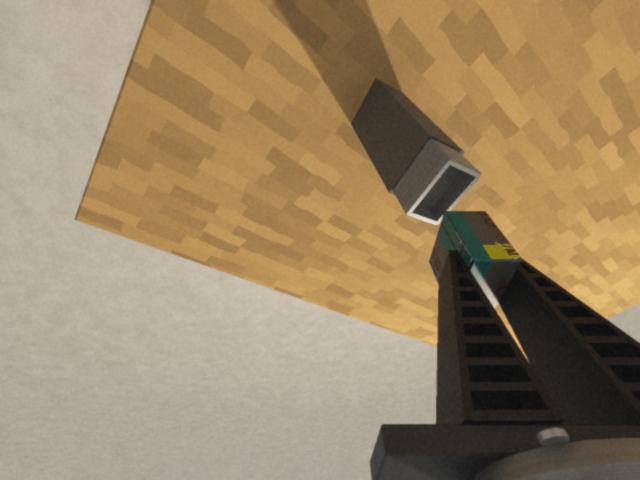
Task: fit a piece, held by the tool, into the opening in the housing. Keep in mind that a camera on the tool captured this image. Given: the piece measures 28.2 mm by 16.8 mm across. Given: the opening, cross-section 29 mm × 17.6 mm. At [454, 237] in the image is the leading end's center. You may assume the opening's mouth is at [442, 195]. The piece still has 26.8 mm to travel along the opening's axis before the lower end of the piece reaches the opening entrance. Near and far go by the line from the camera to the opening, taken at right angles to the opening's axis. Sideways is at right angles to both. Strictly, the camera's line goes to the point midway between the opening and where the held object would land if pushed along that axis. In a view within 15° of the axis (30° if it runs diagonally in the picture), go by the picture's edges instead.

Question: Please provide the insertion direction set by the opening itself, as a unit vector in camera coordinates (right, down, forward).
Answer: [-0.14, -0.68, 0.72]
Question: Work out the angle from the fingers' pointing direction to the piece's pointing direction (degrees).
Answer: 0°
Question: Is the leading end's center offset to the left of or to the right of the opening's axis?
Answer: left
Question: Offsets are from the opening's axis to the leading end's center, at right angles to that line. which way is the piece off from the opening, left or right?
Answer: left
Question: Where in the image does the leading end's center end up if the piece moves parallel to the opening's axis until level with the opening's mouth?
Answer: [430, 202]
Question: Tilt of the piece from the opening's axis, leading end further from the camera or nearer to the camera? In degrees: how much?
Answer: further, 9°
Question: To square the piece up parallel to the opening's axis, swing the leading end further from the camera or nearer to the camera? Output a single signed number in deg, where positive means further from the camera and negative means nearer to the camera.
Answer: -9
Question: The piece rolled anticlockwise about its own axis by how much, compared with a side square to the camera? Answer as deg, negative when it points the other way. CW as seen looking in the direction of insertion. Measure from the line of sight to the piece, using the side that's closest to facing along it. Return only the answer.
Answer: -36
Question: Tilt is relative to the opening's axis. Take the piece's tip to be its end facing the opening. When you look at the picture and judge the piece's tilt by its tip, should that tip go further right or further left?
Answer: The tip should go further left.
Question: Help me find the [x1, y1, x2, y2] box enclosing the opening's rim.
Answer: [411, 164, 476, 221]
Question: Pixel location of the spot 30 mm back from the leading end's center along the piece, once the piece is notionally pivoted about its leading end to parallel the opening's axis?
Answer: [491, 290]
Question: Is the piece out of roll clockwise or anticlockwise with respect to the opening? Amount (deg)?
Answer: anticlockwise, 26°
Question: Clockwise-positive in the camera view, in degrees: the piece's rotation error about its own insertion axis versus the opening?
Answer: -26°
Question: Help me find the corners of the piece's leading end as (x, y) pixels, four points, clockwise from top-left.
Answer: [445, 211], [482, 211], [463, 260], [430, 260]
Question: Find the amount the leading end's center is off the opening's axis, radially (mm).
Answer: 6.7 mm
